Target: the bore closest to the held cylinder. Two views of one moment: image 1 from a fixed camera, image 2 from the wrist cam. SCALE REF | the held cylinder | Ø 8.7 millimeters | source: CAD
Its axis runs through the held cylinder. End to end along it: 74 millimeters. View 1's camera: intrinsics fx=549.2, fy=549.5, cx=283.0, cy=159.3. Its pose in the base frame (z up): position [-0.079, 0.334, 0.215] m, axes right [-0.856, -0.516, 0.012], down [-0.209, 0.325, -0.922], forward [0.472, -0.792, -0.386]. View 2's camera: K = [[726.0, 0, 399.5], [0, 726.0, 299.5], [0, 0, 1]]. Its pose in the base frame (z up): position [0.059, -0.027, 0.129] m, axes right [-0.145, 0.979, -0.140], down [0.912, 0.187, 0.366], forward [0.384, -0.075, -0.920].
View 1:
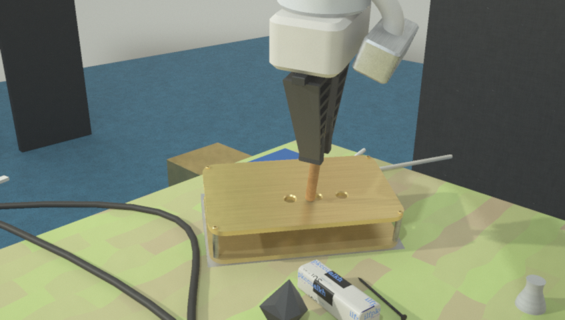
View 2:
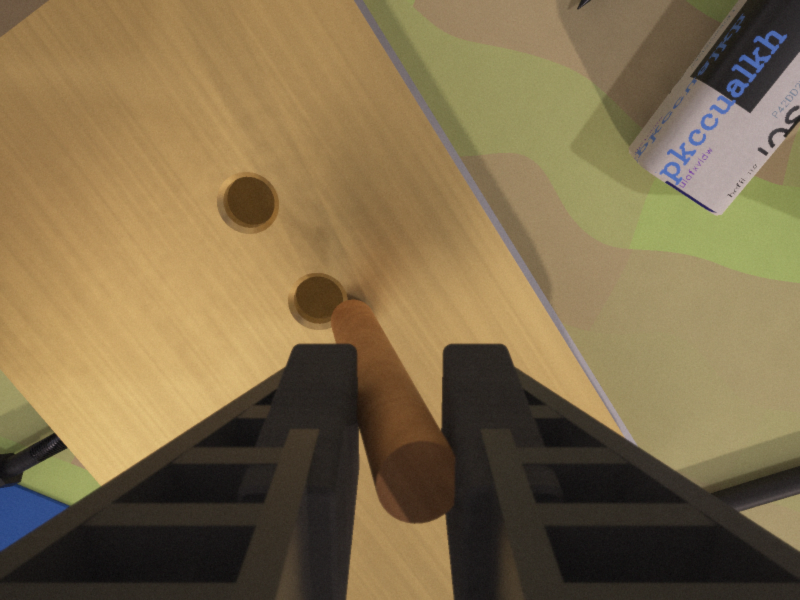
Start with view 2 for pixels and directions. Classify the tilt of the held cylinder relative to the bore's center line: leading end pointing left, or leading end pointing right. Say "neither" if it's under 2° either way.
left

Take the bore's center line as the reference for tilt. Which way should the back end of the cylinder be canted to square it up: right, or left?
It should be canted left.

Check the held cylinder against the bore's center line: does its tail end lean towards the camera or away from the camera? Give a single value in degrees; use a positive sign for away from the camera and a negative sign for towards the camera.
-8

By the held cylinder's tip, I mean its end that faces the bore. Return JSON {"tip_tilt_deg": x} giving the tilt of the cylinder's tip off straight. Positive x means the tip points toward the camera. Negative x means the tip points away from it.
{"tip_tilt_deg": -8}

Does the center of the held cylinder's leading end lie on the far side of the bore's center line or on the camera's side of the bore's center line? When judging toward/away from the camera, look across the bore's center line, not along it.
far side

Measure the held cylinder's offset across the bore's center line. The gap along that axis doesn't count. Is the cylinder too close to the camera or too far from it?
Too far
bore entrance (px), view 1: (316, 196)
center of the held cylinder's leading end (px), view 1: (310, 197)
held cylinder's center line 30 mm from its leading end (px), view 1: (313, 172)
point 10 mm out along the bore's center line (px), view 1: (316, 187)
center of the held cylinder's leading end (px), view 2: (352, 321)
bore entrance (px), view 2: (317, 301)
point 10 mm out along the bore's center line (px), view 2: (312, 317)
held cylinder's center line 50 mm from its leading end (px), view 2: (386, 402)
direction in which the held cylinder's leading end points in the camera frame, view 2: [-0.15, -0.18, 0.97]
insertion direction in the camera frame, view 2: [0.00, -0.28, 0.96]
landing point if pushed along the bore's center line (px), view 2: (353, 317)
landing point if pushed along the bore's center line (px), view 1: (309, 200)
